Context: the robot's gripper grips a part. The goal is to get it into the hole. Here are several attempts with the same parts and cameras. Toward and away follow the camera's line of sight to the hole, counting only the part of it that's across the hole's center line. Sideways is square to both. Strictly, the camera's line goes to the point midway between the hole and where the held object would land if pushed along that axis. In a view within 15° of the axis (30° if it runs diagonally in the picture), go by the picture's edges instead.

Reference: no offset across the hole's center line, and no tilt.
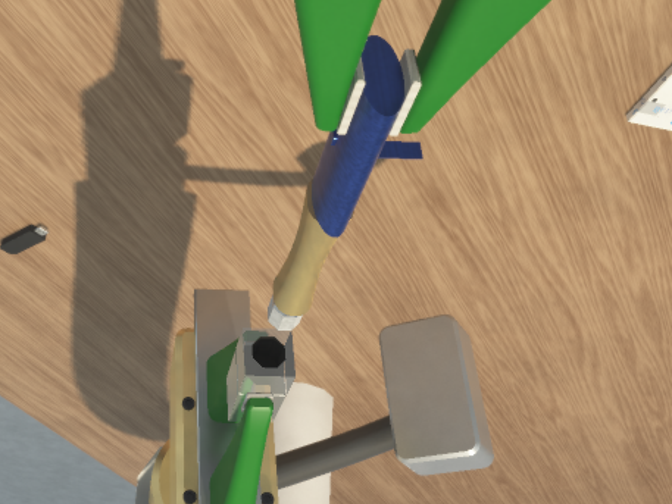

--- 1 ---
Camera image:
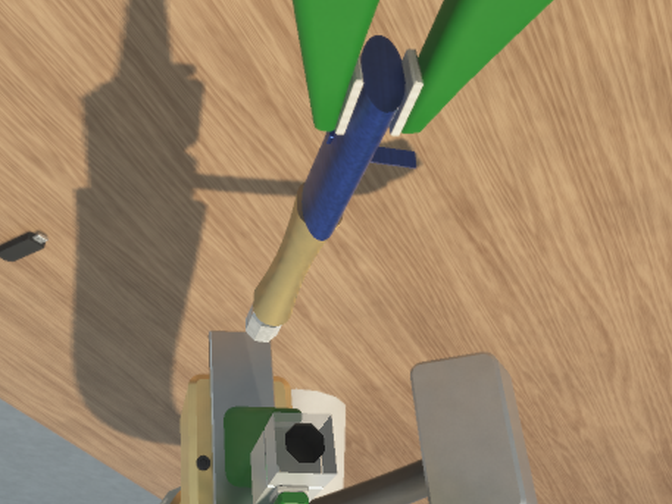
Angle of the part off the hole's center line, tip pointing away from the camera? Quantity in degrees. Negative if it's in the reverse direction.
-5
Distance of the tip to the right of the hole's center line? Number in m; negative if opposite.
-0.022
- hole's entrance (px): [304, 442]
